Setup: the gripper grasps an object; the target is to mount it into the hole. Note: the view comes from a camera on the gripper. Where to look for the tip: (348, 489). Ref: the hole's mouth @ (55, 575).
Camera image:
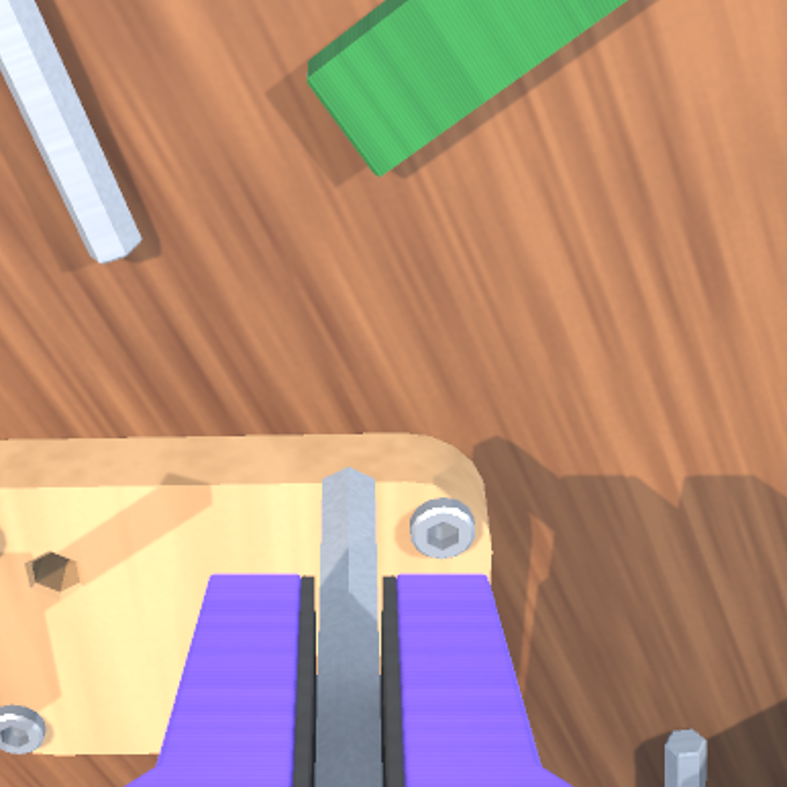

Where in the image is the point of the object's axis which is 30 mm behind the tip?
(348, 731)
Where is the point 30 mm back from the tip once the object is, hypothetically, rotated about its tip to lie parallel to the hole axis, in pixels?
(348, 731)
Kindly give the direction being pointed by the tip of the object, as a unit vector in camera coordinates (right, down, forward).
[0.00, -0.71, 0.71]
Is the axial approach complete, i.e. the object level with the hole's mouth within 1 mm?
no
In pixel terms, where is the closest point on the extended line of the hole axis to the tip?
(30, 678)
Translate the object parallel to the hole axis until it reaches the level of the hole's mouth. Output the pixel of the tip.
(348, 390)
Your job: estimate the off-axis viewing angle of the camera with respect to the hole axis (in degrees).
41.0°
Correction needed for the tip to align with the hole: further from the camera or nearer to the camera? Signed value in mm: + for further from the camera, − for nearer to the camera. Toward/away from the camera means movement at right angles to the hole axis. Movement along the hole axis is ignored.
28.9
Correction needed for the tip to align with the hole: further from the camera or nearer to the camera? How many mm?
further, 28.9 mm
